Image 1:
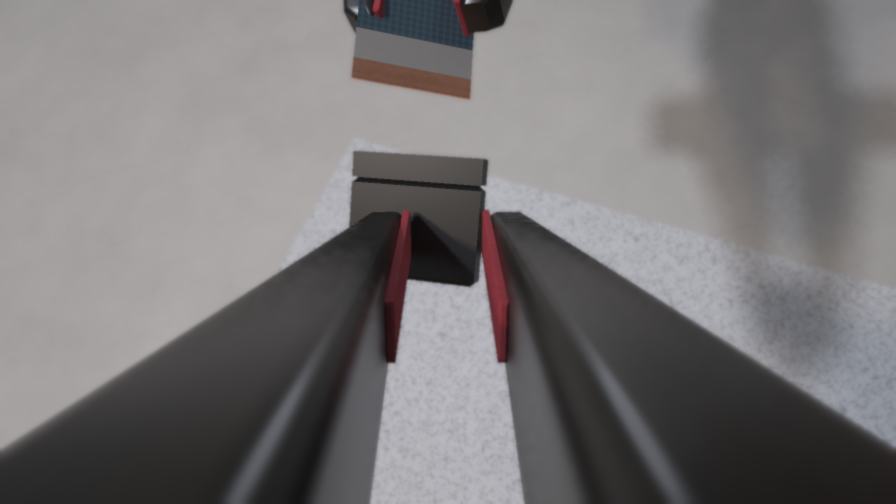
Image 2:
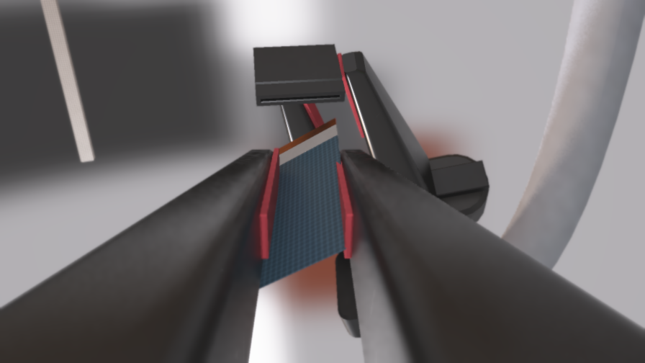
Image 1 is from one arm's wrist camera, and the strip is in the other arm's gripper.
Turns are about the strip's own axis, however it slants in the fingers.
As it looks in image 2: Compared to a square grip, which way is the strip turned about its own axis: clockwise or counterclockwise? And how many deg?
Counterclockwise, 31.5°
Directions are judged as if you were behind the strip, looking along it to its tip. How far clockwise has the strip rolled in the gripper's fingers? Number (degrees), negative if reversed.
-31.5
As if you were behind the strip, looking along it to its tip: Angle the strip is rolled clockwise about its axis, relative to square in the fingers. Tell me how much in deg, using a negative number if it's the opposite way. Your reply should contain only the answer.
-31.5
